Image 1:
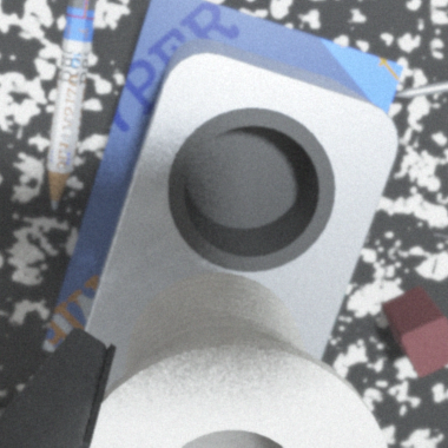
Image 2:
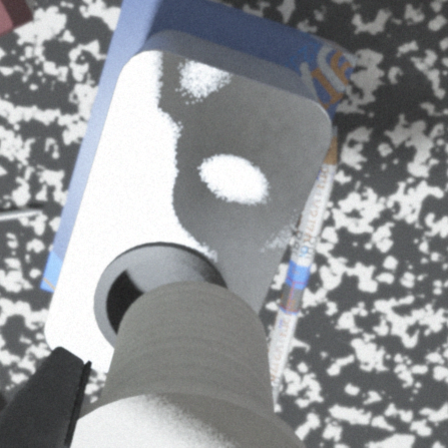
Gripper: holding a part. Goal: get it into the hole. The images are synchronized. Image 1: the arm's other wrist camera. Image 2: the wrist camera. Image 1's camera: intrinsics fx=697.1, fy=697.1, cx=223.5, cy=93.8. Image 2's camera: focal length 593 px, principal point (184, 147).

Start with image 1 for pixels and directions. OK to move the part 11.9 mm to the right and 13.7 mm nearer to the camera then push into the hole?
Yes. It's already straight, so go ahead.
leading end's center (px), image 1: (215, 356)
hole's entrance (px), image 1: (252, 192)
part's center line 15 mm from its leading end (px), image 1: (220, 410)
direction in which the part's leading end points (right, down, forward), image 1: [-0.06, -0.12, 0.99]
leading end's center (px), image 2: (191, 346)
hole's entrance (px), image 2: (161, 309)
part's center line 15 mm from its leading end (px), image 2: (187, 406)
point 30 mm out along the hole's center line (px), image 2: (147, 392)
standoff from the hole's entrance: 36.3 mm
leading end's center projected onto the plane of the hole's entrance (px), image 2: (198, 253)
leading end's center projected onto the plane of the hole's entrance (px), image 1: (207, 265)
